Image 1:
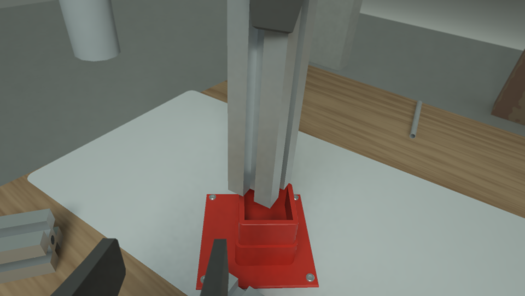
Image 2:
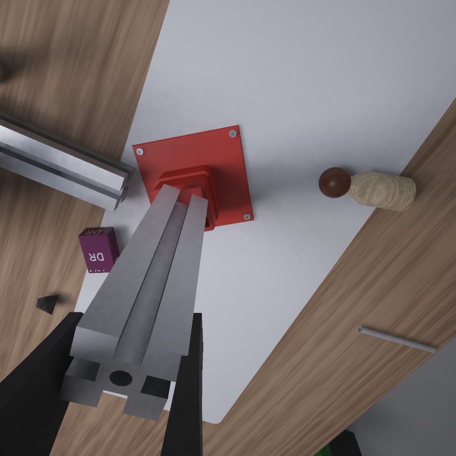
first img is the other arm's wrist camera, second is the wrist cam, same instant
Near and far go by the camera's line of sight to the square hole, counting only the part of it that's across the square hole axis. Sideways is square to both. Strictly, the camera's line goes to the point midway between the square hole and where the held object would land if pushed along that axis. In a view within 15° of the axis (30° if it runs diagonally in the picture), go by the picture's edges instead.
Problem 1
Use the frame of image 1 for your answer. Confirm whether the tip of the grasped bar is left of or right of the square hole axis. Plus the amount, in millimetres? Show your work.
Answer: Leading end at [260, 184], square hole at [267, 201]
Gap along the axis ≈ 15.7 mm
Pushed straight in, it lands at [258, 201]
Its miss has a component of 8.4 px left
Scale that way ≈ 1.48 px/mm
Offset = 8.4 / 1.48 = 5.7 mm
Answer: left, 5.7 mm

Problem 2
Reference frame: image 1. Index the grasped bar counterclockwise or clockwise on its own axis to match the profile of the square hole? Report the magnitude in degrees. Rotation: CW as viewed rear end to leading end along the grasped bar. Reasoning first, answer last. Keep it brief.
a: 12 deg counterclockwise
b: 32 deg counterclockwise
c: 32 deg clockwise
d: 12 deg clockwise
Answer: Across its leading end, its midline runs from [240, 176] to [281, 193]
Matched to the square hole, that would run from [237, 184] to [283, 184]
So it's rolled about 32° clockwise
Answer: b

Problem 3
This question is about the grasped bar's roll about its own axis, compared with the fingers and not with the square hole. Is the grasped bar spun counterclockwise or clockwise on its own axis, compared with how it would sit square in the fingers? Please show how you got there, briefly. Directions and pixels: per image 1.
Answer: Across its leading end, its midline runs from [240, 176] to [281, 193]
Square in the fingers, that would run from [237, 181] to [283, 187]
So it's rolled about 21° clockwise
Answer: clockwise

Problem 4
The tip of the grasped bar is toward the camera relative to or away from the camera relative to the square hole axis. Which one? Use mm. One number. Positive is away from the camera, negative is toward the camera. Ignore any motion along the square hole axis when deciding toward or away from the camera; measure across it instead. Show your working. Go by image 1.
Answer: Image 1: leading end at [260, 184], square hole at [267, 201]
Image 2: leading end at [179, 212], square hole at [184, 211]
Let g be the gap along the axis, d the offset away from image 1's camera, and s the offset to the right in image 1
s ≈ -5.7 mm
In image 1 it looks 10.5 mm out along the axis: 0.69 g + 0.73 d + 0.01 s = 10.5
In image 2 it looks -2.7 mm across the axis (right is positive): 0.91 d + 0.42 s = -2.7
Solving: g = 15.7 mm, d = -0.3 mm
Answer: -0.3

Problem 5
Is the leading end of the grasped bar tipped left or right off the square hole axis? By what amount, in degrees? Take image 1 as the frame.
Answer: 0 deg

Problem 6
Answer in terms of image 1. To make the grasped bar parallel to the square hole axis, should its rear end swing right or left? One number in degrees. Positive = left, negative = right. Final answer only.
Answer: 0

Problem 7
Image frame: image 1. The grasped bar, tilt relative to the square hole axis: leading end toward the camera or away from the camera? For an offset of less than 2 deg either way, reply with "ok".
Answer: ok

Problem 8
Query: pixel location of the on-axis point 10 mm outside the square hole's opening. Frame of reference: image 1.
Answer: [268, 191]

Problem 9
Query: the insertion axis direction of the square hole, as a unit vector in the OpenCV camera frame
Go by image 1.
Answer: [-0.07, 0.80, 0.60]

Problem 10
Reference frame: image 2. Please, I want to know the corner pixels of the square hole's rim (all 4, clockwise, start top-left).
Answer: [157, 194], [200, 186], [209, 226], [168, 233]

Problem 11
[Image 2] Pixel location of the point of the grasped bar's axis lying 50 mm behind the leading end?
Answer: [166, 248]

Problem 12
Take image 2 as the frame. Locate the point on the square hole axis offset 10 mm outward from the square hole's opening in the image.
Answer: [182, 216]

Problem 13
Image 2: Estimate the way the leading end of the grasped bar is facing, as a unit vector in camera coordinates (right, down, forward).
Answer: [-0.02, -0.42, 0.91]

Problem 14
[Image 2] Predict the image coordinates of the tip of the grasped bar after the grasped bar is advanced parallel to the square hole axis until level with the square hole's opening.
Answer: [182, 203]

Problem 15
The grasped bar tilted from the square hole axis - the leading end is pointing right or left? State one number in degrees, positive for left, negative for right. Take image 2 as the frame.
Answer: +1
